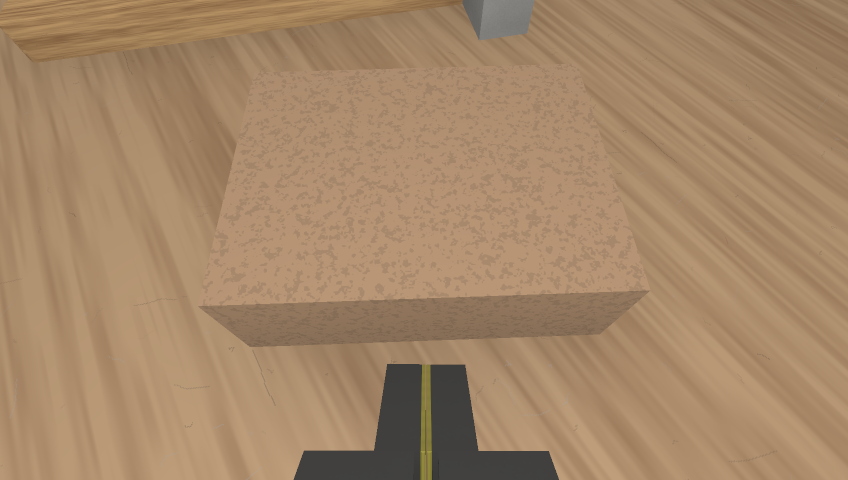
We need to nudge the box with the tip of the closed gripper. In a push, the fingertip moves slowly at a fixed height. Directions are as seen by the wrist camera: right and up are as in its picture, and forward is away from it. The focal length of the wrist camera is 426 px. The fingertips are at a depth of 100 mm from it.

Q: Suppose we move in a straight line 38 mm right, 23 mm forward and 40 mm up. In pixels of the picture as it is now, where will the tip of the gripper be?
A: [559, 227]

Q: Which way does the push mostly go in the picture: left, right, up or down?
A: up

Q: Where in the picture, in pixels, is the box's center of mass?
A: [420, 199]

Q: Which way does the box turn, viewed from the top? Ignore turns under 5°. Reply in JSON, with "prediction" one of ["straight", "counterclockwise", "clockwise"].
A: {"prediction": "counterclockwise"}

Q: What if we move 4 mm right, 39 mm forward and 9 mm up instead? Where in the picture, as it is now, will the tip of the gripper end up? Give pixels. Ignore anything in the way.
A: [437, 325]

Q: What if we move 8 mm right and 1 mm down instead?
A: [460, 401]

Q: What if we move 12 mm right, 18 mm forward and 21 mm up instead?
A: [467, 297]
